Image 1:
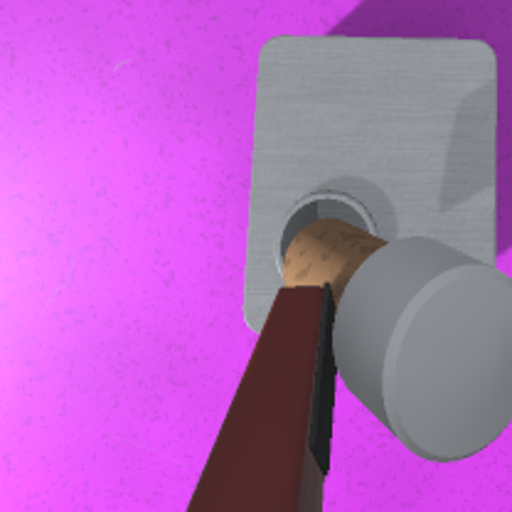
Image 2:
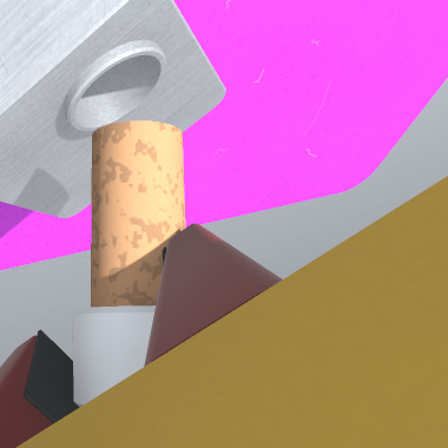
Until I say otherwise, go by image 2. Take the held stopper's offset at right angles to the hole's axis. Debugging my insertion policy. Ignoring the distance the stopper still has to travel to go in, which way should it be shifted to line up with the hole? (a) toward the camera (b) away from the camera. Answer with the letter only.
b
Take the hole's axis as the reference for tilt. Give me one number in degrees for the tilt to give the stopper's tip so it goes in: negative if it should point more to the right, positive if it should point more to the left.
+31°
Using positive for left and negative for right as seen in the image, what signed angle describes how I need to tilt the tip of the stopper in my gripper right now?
31°
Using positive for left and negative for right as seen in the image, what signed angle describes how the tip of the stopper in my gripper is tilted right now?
-31°
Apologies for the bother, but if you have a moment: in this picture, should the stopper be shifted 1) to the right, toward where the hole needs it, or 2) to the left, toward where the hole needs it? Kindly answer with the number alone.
1
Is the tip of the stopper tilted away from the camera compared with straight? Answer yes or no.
no
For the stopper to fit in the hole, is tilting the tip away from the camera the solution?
Yes
